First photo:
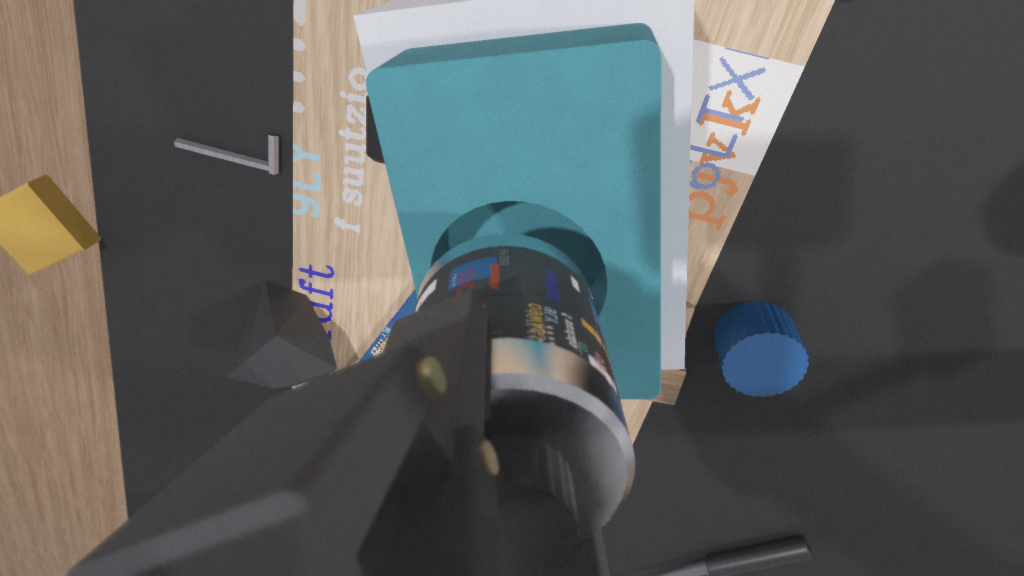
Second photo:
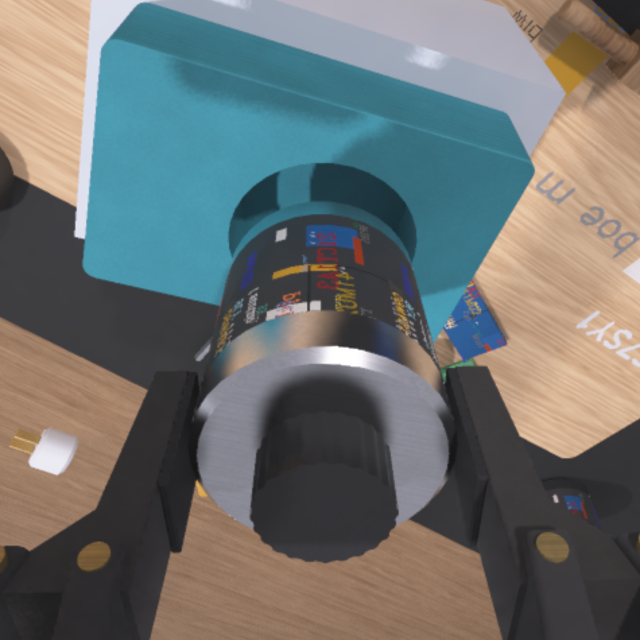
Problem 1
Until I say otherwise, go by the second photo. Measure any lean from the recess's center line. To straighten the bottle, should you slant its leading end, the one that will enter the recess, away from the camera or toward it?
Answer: toward

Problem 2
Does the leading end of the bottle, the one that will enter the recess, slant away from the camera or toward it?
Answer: away

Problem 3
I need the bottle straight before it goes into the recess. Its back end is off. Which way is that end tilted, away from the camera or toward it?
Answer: Toward the camera.

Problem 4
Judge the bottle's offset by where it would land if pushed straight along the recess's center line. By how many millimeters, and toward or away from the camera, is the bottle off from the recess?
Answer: 1.8 mm away from the camera.

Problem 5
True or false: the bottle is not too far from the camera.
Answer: False
